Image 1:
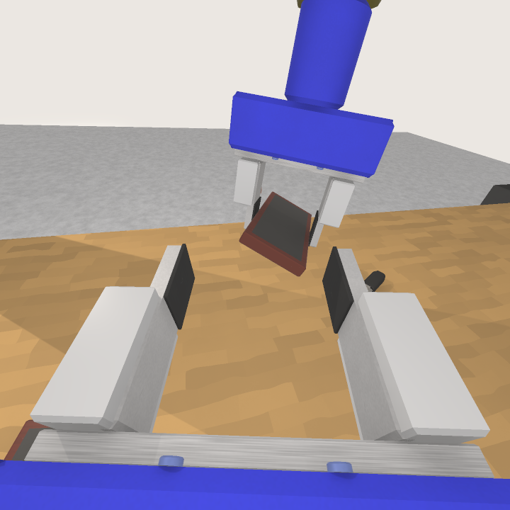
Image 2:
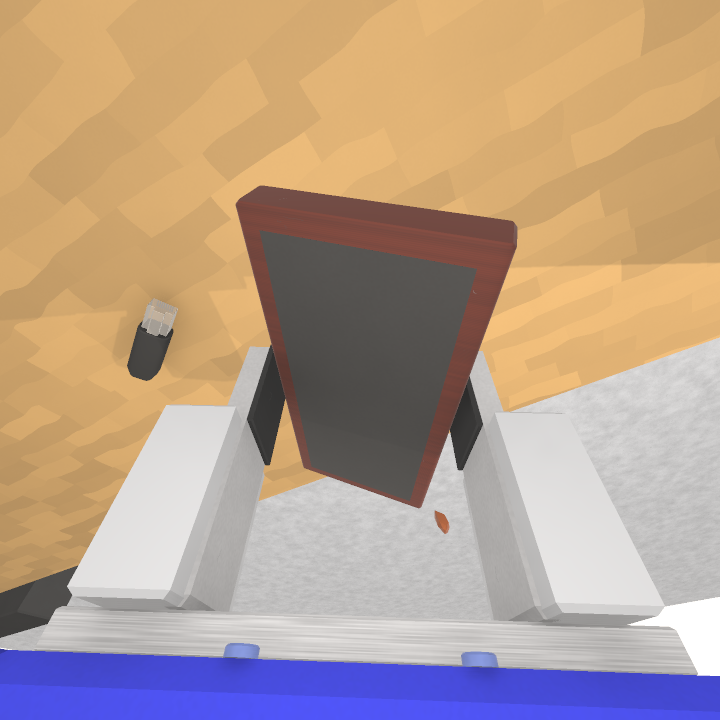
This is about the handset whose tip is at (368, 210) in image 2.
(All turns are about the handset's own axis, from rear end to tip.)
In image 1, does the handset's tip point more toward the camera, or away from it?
Toward
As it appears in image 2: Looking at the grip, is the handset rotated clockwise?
Yes
